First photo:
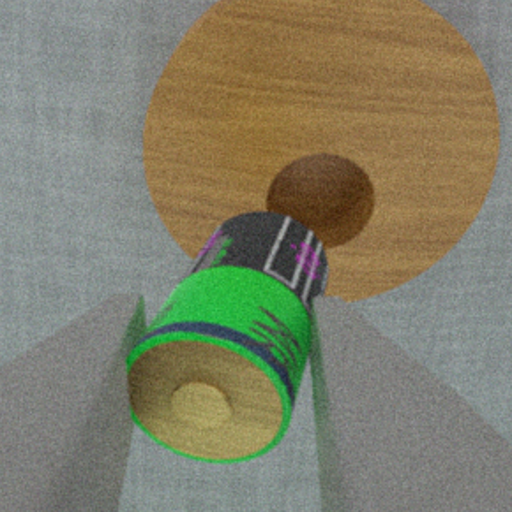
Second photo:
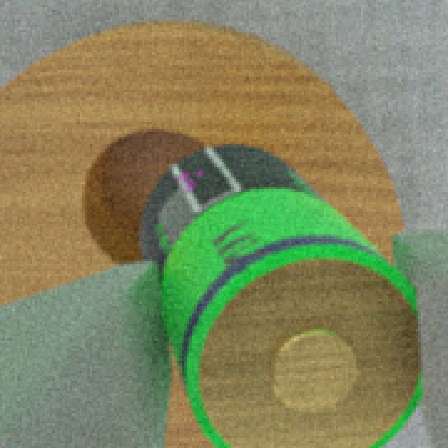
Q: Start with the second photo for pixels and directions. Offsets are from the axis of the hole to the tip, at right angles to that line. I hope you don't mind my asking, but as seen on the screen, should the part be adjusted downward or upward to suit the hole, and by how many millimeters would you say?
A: Downward, 3.6 mm
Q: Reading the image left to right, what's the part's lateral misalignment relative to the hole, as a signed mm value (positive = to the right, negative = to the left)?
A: +16.7 mm
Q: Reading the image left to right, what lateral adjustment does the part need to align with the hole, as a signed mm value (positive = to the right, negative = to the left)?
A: -16.7 mm
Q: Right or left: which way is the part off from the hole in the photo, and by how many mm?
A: Right, 16.7 mm
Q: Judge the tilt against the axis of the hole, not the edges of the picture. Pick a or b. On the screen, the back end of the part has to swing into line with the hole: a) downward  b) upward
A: b
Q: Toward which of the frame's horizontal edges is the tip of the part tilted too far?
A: Toward the top edge
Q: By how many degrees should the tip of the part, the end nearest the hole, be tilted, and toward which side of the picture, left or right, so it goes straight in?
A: 11° to the right
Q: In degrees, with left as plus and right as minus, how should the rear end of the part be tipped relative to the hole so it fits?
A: +11°
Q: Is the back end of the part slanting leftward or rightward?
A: It slants rightward.
